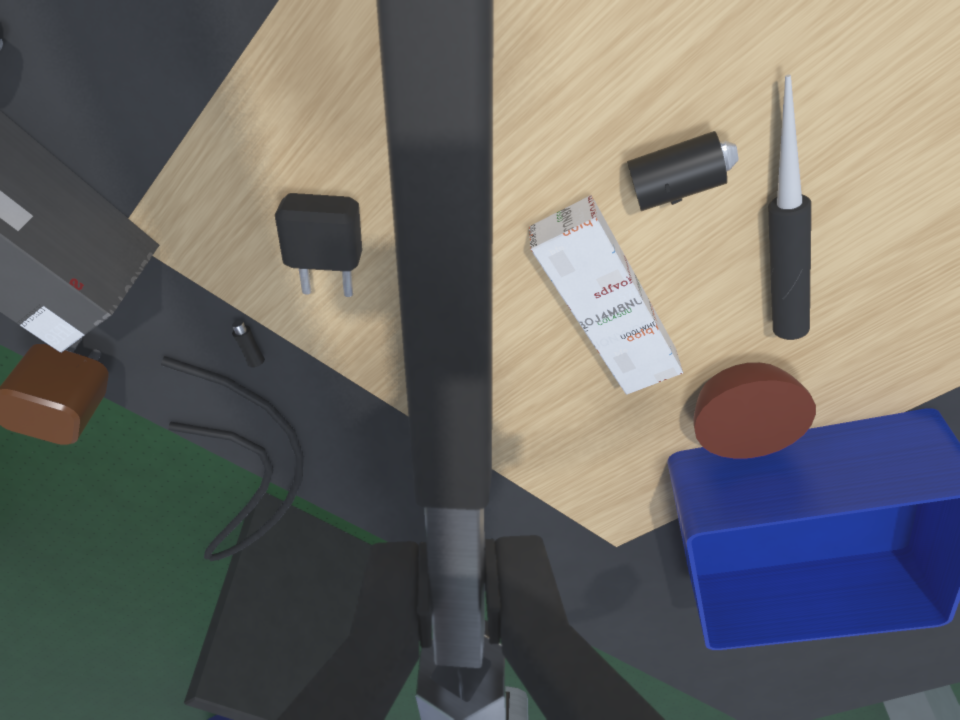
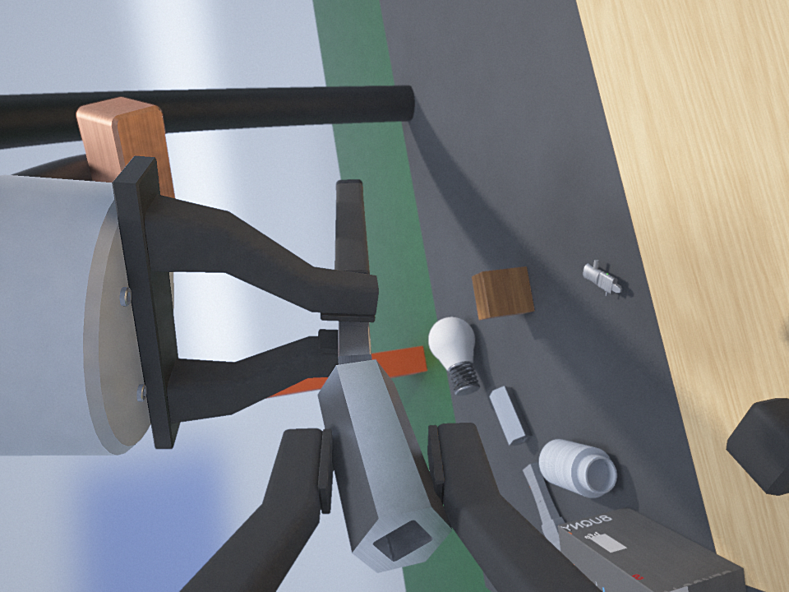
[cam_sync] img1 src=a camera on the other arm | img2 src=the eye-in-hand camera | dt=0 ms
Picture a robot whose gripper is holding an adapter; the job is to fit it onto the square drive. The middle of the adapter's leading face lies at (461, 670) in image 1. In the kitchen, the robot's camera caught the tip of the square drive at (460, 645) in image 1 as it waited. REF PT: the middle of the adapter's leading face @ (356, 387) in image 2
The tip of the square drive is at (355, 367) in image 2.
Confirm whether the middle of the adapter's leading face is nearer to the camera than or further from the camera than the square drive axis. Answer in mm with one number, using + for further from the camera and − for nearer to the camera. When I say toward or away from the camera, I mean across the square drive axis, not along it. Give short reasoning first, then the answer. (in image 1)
Image 1: leading end at (461, 670), square drive at (460, 645)
Image 2: leading end at (356, 387), square drive at (355, 367)
Let g be the gap along the axis, d the offset away from image 1's camera, and s the offset to the right in image 1
s ≈ 0.0 mm
In image 1 it looks 4.8 mm out along the axis: 0.58 g - 0.81 d = 4.8
In image 2 it looks 5.4 mm out along the axis: 0.66 g + 0.09 d - 0.75 s = 5.4
Solving: g = 8.2 mm, d = -0.1 mm
So: -0.1
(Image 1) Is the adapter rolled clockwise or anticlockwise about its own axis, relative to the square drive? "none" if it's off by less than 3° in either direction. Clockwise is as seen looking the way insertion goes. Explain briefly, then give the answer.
Across its leading end, its midline runs from (423, 646) to (501, 695)
Matched to the square drive, that would run from (414, 667) to (508, 673)
So it's rolled about 27° anticlockwise
So: anticlockwise
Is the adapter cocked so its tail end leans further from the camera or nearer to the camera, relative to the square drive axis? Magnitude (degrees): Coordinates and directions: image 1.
10° further
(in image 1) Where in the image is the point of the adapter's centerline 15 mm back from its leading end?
(464, 699)
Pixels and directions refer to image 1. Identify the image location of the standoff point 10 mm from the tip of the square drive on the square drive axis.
(461, 675)
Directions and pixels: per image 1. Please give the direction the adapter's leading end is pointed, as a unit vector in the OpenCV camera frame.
[-0.03, -0.75, -0.66]
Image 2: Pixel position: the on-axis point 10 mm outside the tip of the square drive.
(356, 392)
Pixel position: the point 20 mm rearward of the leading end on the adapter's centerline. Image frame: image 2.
(372, 442)
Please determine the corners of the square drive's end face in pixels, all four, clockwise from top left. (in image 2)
(337, 356), (371, 354), (372, 379), (339, 381)
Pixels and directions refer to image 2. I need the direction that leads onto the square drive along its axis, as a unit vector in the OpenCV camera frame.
[-0.08, -0.56, 0.83]
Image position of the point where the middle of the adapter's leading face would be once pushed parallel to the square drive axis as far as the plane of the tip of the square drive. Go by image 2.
(355, 367)
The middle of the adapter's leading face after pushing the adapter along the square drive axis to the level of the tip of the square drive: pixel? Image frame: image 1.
(460, 645)
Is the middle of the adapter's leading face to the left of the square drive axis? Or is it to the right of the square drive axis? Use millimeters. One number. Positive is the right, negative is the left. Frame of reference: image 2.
0.0
